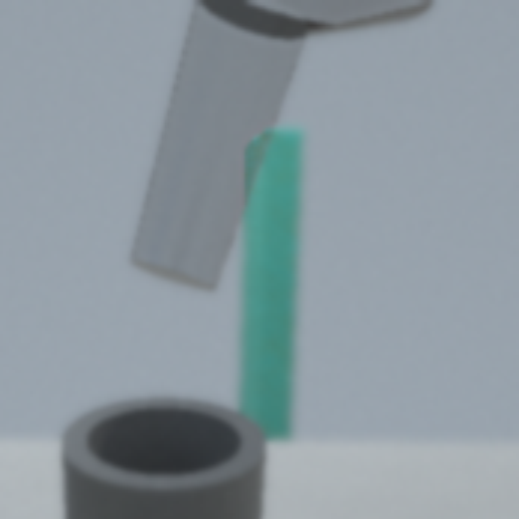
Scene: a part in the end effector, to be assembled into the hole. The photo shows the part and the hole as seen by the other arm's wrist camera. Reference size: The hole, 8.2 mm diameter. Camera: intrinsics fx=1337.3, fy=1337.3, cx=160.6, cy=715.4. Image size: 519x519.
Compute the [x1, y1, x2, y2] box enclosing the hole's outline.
[86, 407, 241, 476]
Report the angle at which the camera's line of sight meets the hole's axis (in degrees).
64
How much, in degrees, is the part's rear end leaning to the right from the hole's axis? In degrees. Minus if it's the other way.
17
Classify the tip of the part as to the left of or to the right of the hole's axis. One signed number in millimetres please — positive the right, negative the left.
0
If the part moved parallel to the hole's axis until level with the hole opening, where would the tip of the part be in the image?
[171, 421]
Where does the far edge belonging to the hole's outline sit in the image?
[164, 407]
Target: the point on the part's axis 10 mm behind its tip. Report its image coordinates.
[234, 74]
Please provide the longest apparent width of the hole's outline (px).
155
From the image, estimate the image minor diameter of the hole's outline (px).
69
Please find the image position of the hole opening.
[164, 440]
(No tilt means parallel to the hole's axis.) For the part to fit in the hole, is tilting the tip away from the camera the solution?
Yes
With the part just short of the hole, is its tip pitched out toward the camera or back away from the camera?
Out toward the camera
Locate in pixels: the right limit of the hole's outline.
[241, 440]
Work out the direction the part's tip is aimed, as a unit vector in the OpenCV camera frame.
[-0.30, 0.94, 0.18]
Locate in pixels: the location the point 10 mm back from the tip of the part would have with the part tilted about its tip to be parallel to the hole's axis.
[174, 60]
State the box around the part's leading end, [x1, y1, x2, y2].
[129, 260, 216, 291]
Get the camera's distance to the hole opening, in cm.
7.2 cm
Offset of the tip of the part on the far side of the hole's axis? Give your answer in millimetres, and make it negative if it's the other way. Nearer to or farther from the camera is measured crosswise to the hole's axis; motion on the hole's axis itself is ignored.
2
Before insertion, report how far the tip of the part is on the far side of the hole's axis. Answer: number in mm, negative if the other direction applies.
2
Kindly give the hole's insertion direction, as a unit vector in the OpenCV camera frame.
[0.00, 0.79, 0.61]
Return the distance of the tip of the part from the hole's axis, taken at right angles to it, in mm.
2
